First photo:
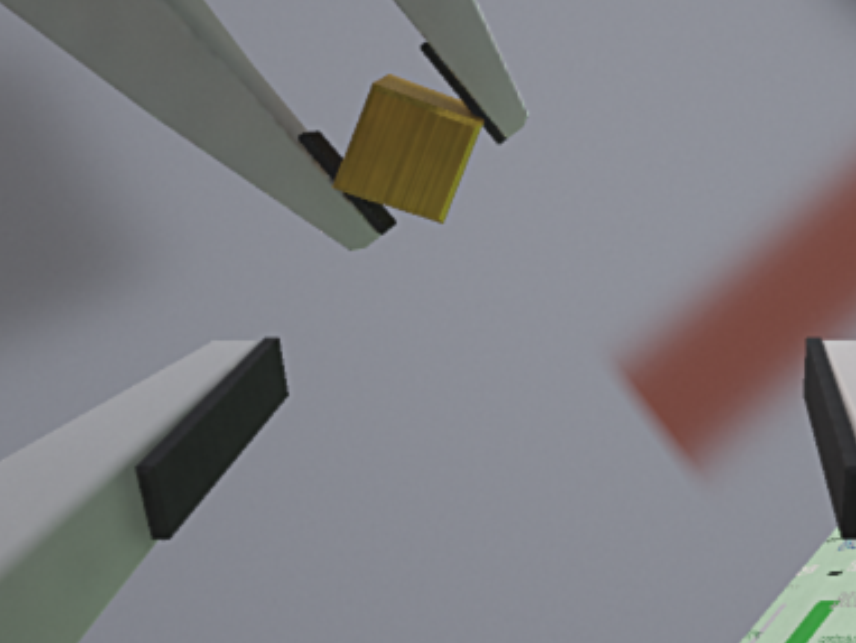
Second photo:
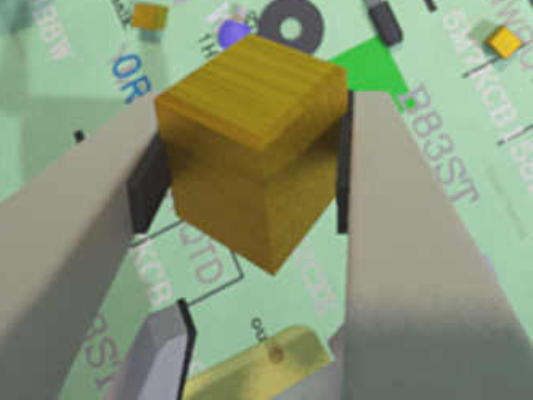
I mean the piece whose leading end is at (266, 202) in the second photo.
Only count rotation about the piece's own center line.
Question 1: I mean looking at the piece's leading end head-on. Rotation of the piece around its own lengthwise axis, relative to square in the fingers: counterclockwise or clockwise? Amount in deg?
Counterclockwise, 31 degrees
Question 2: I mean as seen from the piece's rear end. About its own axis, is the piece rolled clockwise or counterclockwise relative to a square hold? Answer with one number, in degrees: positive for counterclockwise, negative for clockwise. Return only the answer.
-31
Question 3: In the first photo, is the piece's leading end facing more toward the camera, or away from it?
Toward
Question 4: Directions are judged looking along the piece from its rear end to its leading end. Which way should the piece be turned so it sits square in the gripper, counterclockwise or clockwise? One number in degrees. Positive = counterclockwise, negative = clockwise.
+31
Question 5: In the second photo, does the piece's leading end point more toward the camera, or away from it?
Away
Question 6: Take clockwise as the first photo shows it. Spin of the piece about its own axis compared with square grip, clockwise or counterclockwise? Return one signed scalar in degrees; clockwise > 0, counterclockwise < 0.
-31
